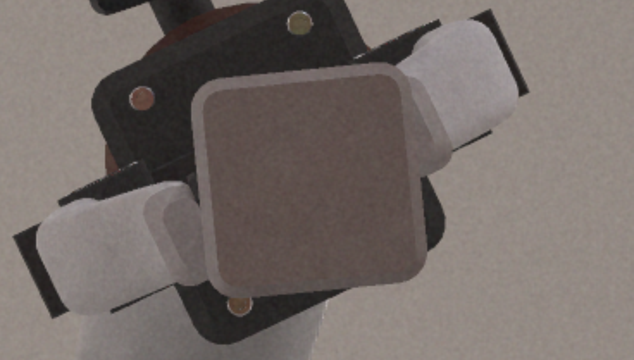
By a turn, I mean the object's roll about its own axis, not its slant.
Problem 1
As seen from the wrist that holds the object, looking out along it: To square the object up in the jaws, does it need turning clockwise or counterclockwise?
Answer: Clockwise

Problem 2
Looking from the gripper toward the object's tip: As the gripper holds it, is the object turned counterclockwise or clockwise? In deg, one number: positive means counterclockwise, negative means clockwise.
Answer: 20

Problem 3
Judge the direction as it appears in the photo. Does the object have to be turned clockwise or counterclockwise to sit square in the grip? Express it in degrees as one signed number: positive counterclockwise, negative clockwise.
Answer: 20
